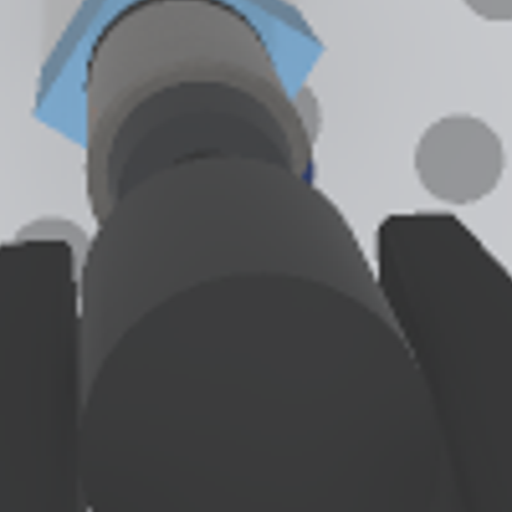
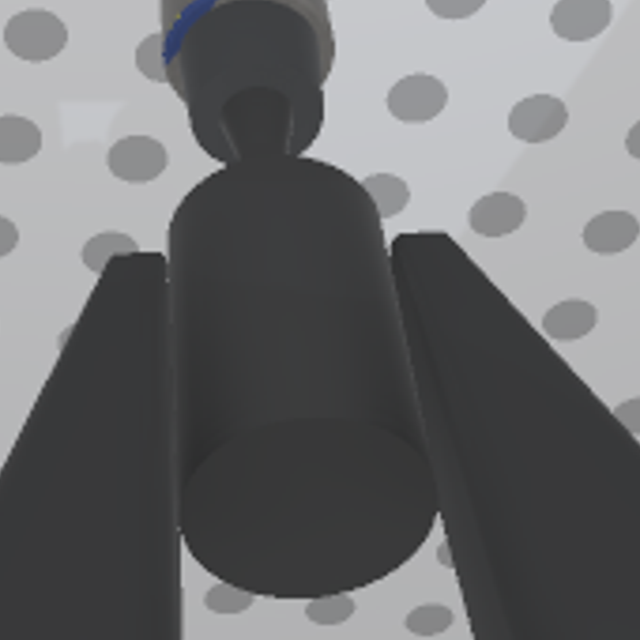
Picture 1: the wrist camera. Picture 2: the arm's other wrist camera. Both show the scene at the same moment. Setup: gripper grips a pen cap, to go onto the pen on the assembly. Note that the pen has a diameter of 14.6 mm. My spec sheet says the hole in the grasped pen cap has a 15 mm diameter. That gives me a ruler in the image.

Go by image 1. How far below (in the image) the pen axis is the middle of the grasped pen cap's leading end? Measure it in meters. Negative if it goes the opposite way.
0.0023
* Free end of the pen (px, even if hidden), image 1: (210, 218)
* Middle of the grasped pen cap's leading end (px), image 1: (224, 299)
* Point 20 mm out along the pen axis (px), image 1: (226, 286)
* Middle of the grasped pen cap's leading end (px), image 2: (274, 239)
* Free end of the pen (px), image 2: (262, 159)
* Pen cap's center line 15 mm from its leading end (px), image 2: (290, 362)
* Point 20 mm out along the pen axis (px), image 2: (282, 309)
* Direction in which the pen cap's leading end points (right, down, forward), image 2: [-0.05, -0.50, 0.86]
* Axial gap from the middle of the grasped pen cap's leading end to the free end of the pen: 0.0138 m
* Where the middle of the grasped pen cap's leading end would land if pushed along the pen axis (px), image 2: (261, 140)
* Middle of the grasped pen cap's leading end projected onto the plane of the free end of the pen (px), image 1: (213, 251)
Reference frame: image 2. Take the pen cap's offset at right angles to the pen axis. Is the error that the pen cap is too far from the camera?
No
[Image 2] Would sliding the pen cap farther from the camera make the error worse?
No
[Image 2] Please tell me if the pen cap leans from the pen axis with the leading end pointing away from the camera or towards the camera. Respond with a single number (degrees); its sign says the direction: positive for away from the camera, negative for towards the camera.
1.3
